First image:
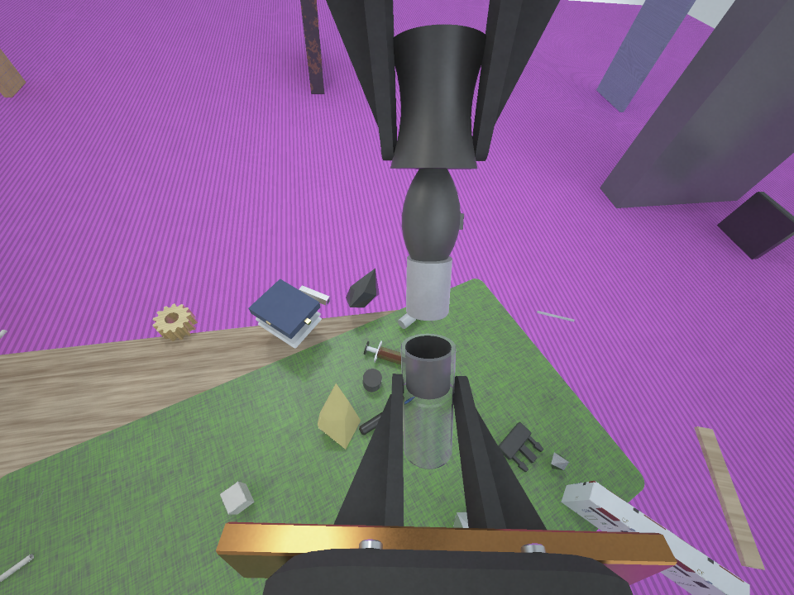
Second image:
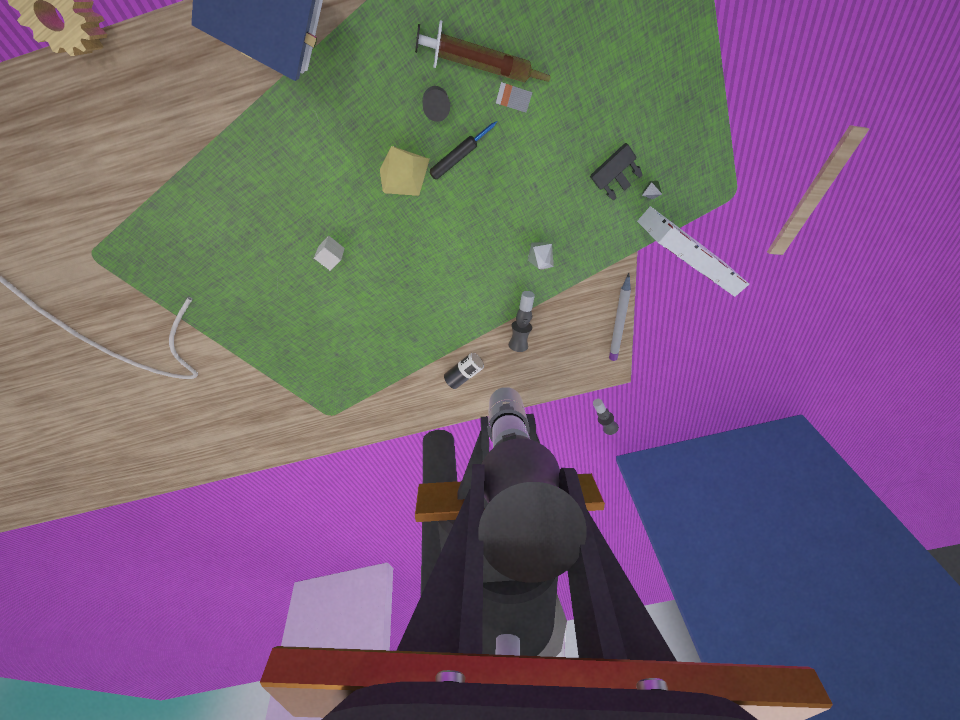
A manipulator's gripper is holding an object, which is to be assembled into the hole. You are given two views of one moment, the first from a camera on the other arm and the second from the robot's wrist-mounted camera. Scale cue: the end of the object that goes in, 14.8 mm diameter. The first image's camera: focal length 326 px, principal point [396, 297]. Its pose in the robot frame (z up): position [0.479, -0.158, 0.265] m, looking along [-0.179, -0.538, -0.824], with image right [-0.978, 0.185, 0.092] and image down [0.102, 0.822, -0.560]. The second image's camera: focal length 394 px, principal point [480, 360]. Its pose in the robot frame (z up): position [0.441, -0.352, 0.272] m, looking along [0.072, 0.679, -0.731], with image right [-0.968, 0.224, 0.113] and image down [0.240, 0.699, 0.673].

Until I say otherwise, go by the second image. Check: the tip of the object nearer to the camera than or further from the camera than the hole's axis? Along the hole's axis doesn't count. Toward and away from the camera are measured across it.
nearer
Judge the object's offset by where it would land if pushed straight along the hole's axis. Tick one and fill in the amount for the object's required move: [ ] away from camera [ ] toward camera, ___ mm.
Away from camera, 3.1 mm
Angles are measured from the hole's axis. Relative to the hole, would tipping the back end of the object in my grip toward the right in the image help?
No
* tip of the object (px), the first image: [427, 312]
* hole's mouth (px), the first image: [428, 346]
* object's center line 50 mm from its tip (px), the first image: [433, 155]
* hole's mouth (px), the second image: [508, 429]
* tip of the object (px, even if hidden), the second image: [508, 431]
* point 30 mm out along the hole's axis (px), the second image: [511, 454]
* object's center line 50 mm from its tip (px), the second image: [520, 483]
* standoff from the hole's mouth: 11.7 mm
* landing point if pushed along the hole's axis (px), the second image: [508, 423]
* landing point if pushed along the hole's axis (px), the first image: [427, 342]
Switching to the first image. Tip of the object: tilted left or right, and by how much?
Left by 2.1°
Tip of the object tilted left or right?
Left
